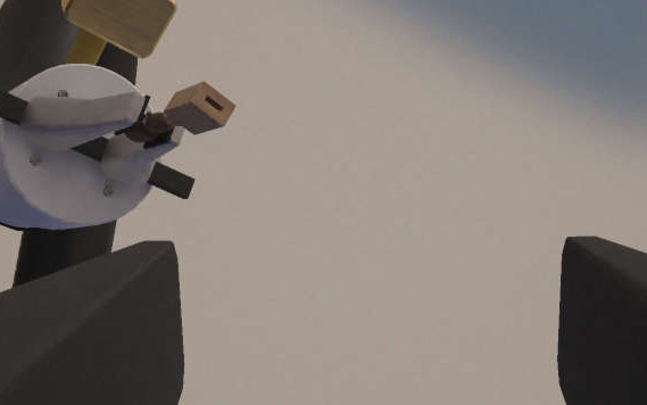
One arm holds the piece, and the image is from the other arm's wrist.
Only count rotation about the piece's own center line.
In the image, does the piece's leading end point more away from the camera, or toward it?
toward

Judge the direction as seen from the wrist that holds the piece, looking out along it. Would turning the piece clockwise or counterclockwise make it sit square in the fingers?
clockwise

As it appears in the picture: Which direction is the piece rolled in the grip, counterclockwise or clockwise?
clockwise
